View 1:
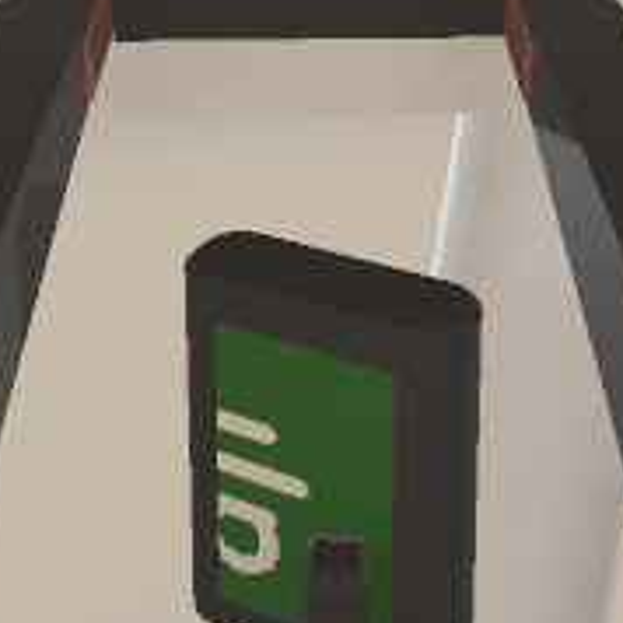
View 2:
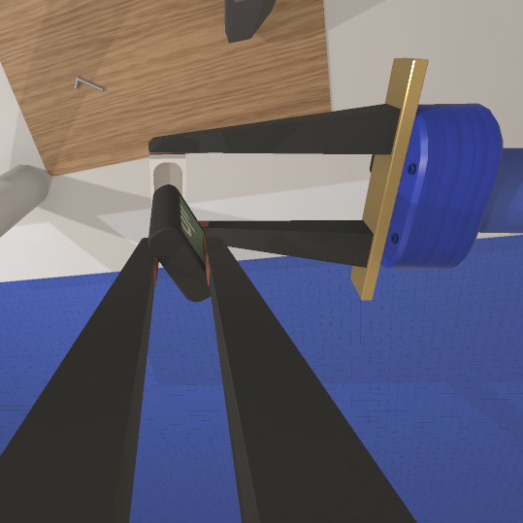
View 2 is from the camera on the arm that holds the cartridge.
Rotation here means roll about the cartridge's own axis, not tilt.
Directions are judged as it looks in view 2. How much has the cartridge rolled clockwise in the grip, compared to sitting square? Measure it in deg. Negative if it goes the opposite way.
-30

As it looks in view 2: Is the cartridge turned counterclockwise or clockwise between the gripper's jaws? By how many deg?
Counterclockwise, 30 deg

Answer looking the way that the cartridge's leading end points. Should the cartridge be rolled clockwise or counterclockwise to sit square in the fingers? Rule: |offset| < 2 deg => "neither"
Clockwise
